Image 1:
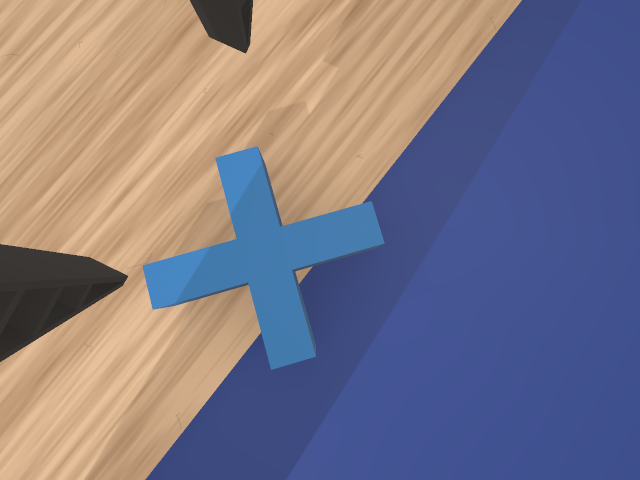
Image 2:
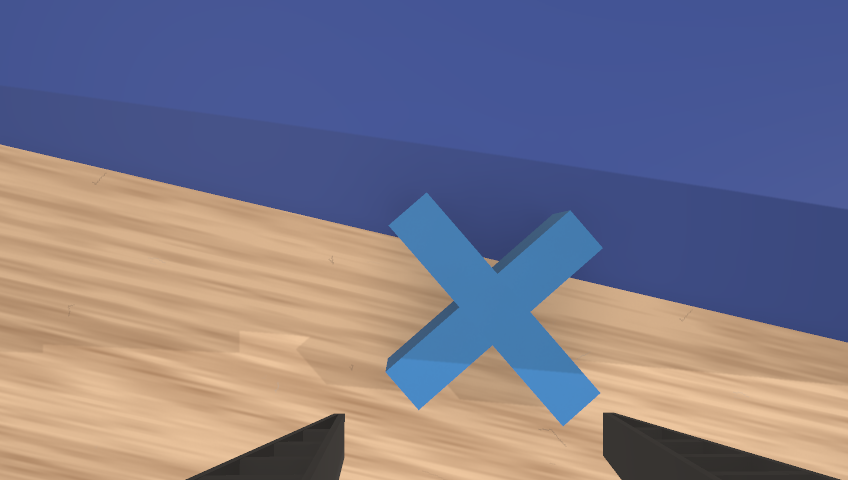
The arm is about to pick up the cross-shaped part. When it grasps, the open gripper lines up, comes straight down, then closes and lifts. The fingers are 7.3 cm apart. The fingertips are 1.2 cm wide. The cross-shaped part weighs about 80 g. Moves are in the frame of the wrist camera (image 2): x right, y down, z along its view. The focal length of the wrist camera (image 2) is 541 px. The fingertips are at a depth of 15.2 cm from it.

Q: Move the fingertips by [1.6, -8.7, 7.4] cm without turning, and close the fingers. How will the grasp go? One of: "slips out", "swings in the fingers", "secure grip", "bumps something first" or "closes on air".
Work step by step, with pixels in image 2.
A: Open fingertips: [408, 162] and [582, 164]
Their height above the table: 1.0 cm
Way in: clear.
Between the pads: nothing. They close 0.8 cm to the side of it.
Answer: closes on air

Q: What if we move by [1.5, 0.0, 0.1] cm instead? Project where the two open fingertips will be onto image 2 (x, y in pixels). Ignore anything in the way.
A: [396, 433] and [652, 432]

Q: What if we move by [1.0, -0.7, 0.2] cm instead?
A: [381, 409] and [636, 408]
